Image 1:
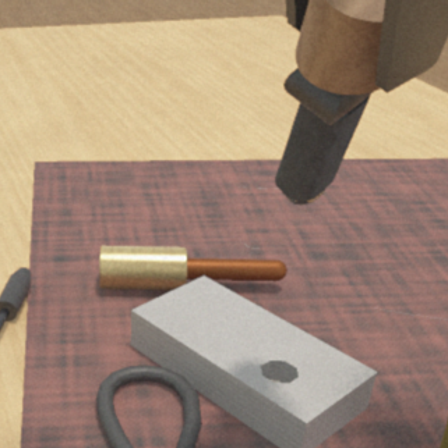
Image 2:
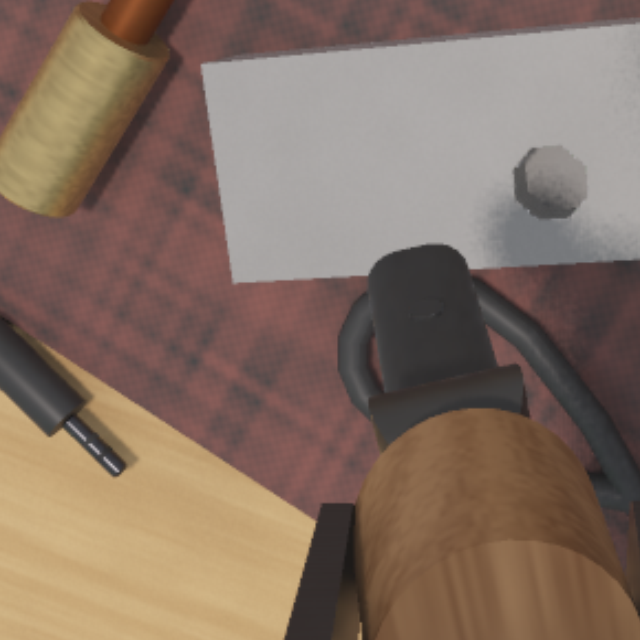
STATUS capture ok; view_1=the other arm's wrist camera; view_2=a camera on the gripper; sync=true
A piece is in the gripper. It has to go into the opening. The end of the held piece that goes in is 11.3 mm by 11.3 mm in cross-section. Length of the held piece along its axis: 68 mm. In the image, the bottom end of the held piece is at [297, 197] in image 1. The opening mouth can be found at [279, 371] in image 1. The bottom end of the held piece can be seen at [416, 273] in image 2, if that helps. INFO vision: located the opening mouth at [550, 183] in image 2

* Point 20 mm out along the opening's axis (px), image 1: [288, 319]
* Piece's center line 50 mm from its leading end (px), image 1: [352, 53]
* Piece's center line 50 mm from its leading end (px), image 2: [477, 533]
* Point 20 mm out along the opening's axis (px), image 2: [521, 208]
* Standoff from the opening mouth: 59 mm
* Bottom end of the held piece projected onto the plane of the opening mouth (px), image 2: [523, 184]
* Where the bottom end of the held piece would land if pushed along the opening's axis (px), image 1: [269, 364]

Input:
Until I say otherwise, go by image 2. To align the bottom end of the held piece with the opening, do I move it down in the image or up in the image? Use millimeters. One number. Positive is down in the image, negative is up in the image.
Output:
0

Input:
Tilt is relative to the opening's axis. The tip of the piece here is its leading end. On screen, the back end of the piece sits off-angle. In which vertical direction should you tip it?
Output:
Up

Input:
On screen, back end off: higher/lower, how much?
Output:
Lower, 15°

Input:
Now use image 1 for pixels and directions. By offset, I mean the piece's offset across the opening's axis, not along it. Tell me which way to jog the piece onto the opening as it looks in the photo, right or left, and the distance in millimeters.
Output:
Right, 4 millimeters
